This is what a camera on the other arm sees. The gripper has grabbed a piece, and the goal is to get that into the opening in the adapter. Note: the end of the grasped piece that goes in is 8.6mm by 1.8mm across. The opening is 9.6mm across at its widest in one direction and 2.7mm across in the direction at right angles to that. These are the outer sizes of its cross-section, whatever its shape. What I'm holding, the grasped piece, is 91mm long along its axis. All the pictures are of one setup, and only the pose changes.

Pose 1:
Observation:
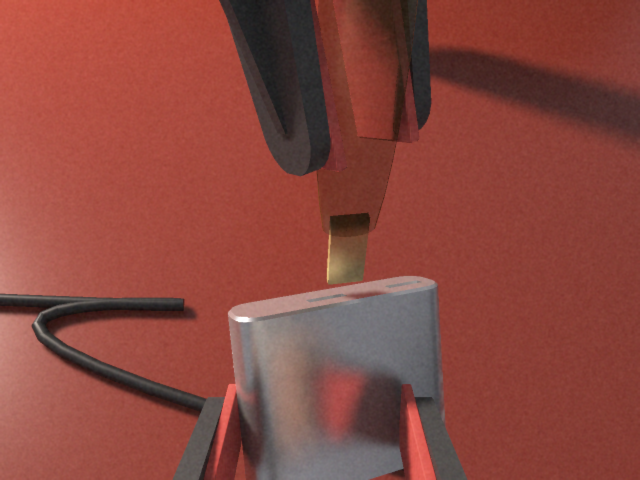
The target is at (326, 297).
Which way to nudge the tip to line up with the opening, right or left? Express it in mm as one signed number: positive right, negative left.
-4.8
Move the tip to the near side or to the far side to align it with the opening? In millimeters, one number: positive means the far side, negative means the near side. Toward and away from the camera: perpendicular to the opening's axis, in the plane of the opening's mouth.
-2.3
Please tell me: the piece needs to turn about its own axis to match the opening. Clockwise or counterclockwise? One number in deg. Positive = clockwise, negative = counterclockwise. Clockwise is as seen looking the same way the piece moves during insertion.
-13
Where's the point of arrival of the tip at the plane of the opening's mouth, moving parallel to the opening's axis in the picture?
(345, 294)
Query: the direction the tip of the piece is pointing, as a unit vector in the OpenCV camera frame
[-0.03, 0.74, 0.67]

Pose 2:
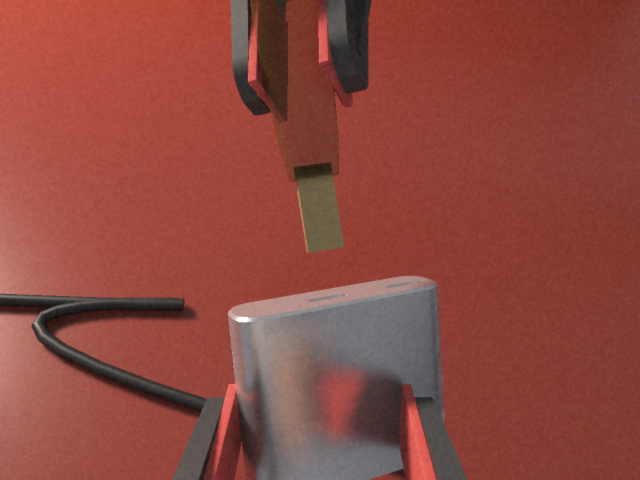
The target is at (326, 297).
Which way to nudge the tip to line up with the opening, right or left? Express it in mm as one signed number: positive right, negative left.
-0.8
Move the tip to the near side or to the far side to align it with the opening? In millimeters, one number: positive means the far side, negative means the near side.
2.0
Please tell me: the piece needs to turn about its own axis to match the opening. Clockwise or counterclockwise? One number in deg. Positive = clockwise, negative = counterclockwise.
-9
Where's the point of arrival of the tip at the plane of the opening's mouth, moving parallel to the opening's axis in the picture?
(329, 299)
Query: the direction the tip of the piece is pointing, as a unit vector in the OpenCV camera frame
[0.16, 0.99, 0.01]

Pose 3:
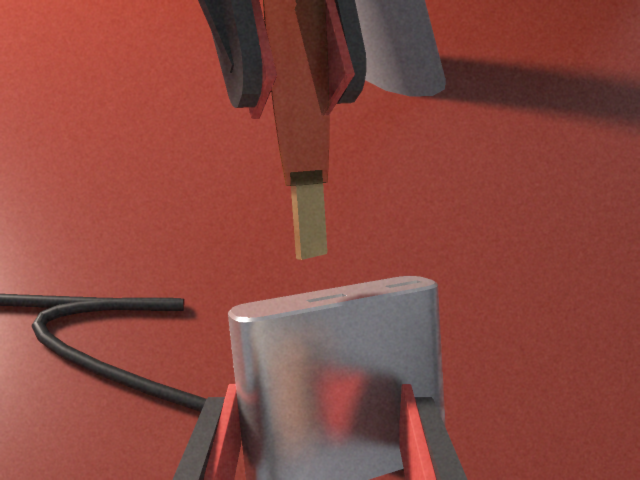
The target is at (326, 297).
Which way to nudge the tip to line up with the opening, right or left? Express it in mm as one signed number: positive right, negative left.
2.5
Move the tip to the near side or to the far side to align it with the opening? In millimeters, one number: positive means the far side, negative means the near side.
0.6
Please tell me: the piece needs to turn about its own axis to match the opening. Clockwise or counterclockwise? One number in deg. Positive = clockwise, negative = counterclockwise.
23
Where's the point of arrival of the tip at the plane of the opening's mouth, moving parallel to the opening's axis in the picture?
(315, 299)
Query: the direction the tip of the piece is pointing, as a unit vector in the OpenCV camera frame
[0.06, 0.99, 0.14]

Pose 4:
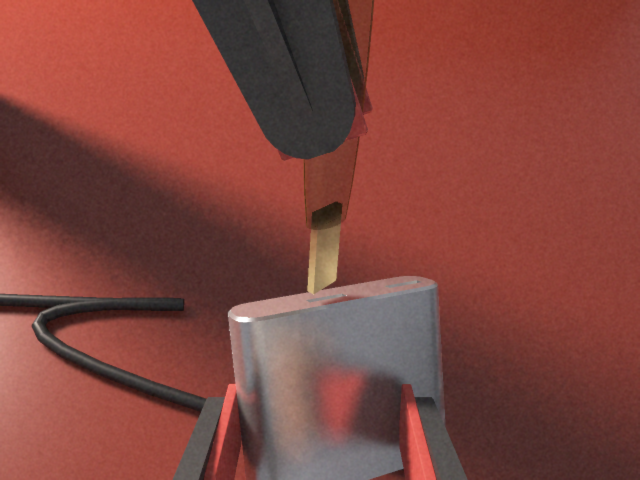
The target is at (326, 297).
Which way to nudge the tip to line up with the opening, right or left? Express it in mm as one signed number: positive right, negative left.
0.8
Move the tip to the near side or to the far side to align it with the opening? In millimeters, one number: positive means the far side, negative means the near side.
2.4
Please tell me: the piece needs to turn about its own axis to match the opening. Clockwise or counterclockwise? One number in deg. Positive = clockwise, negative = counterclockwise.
29
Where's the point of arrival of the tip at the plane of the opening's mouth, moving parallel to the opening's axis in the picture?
(323, 300)
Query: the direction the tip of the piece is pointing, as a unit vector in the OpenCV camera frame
[-0.06, 0.89, 0.46]

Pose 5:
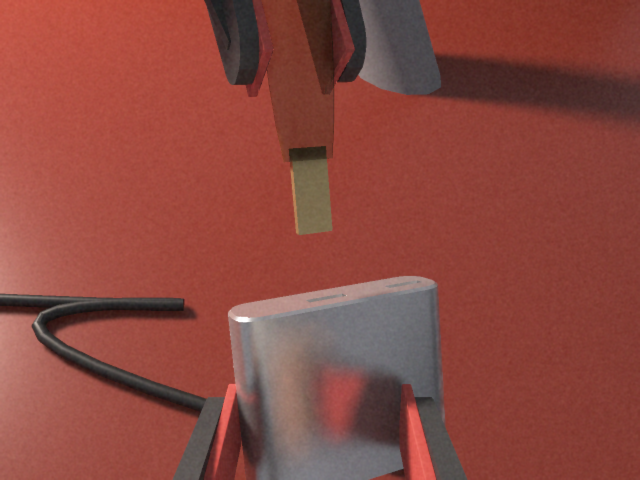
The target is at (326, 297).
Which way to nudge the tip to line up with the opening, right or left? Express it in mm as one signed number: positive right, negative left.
1.5
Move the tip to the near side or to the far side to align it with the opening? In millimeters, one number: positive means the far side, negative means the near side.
-1.0
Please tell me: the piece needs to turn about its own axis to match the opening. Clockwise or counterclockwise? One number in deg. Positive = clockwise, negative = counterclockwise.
0
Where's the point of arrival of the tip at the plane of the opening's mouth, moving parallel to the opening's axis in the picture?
(319, 297)
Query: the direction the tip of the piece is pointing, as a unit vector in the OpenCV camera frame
[0.08, 0.99, 0.14]

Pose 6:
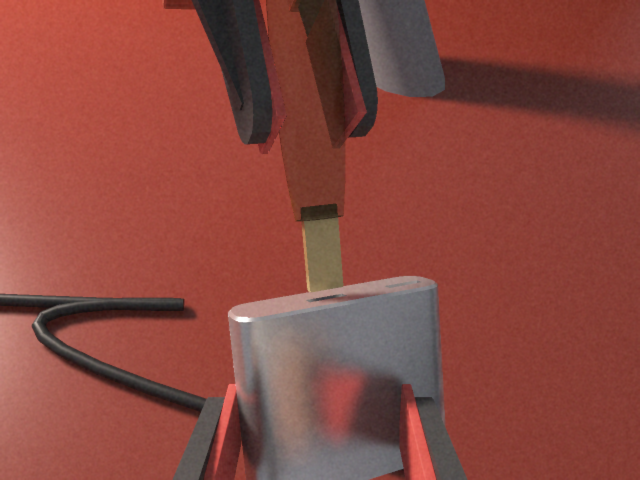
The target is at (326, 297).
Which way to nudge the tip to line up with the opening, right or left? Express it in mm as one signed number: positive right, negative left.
0.0
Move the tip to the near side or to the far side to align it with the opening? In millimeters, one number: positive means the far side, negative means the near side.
0.0
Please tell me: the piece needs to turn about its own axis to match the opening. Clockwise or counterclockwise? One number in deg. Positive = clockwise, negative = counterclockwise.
0
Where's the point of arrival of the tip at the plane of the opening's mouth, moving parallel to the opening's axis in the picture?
(326, 297)
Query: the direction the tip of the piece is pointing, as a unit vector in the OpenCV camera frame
[0.08, 0.99, 0.14]

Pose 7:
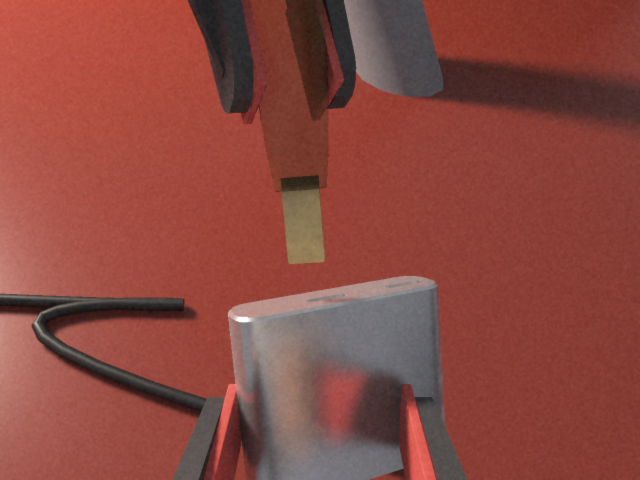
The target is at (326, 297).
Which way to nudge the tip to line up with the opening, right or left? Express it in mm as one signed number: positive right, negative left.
3.9
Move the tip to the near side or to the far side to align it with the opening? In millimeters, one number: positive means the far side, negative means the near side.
1.6
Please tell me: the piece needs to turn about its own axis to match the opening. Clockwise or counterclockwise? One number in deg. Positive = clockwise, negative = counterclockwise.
-29
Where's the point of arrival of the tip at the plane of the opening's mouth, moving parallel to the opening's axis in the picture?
(310, 300)
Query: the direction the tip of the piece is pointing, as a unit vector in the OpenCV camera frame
[0.08, 0.99, 0.14]

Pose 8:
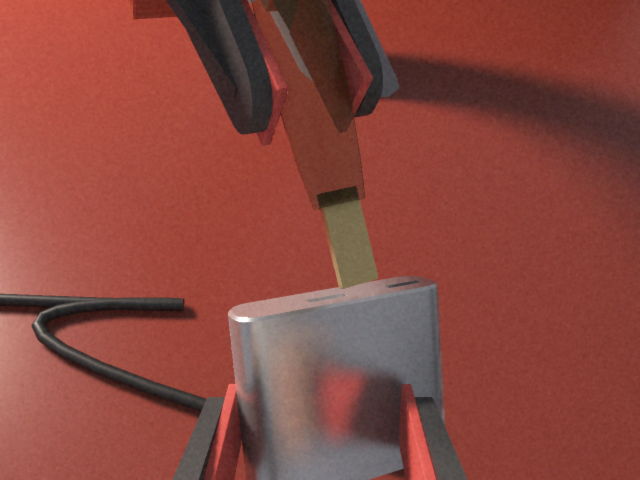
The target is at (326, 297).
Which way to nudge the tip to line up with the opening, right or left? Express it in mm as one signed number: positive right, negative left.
-7.6
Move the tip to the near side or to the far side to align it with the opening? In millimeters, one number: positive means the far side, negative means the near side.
16.1
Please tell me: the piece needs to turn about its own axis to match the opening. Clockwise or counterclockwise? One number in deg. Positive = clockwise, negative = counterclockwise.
4
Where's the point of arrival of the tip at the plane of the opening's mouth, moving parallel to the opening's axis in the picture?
(361, 313)
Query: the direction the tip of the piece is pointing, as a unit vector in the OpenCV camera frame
[0.24, 0.97, 0.02]
